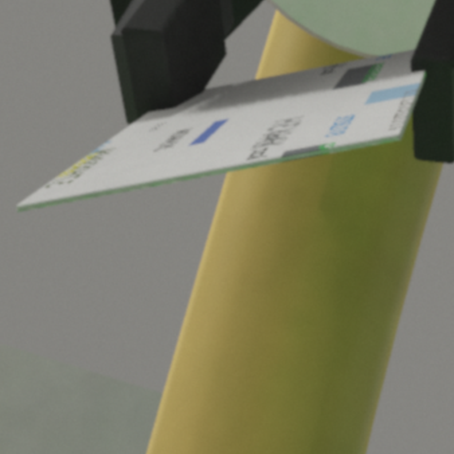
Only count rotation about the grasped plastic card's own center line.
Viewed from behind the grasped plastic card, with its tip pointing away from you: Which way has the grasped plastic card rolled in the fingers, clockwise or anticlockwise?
Clockwise

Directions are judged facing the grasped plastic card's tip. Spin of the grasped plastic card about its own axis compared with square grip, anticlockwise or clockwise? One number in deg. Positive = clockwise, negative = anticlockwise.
-15
